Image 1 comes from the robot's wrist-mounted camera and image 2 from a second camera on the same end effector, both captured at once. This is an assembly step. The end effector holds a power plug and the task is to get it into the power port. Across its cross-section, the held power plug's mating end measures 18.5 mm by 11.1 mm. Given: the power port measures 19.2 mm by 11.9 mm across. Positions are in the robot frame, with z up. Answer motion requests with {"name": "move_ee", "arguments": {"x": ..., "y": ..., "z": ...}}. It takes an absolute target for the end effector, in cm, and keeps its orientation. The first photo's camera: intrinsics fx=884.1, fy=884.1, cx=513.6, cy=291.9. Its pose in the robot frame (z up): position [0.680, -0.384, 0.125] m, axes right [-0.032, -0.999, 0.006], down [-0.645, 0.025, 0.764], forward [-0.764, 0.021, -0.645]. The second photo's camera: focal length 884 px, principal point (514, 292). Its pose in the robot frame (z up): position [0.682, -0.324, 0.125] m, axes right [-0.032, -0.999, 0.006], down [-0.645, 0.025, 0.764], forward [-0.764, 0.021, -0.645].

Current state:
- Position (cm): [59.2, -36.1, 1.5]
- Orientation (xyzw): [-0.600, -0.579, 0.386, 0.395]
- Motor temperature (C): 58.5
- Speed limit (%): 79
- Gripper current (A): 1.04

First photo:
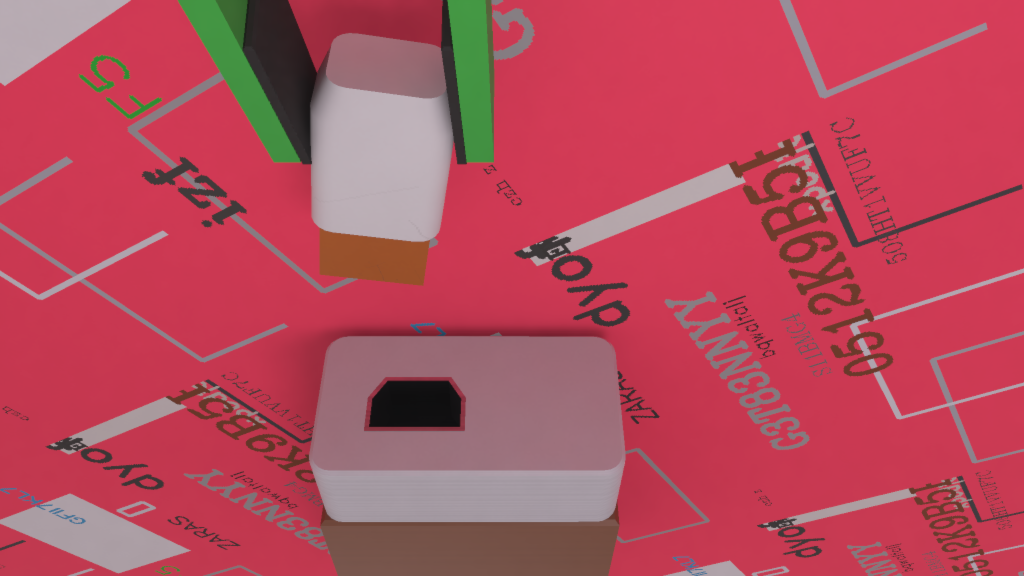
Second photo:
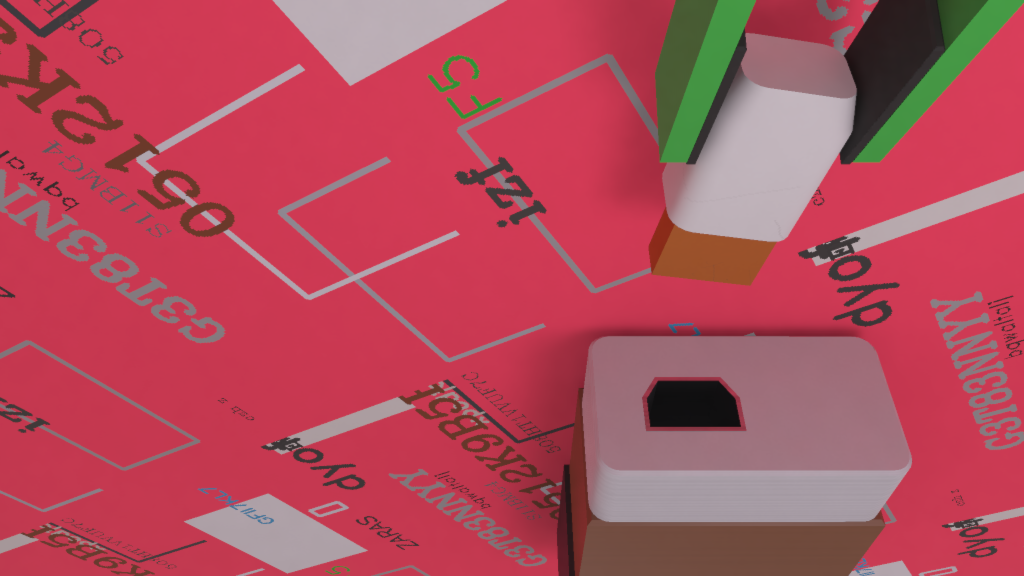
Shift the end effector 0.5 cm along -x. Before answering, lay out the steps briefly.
Now at [59.2, -36.1, 1.5]
Move by [-0.5, 0.0, 0.0]
x: 59.2 - 0.5 = 58.7
y: -36.1 + 0.0 = -36.1
z: 1.5 + 0.0 = 1.5
Answer: {"name": "move_ee", "arguments": {"x": 58.7, "y": -36.1, "z": 1.5}}
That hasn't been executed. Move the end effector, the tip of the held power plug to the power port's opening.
{"name": "move_ee", "arguments": {"x": 55.1, "y": -36.4, "z": 2.0}}
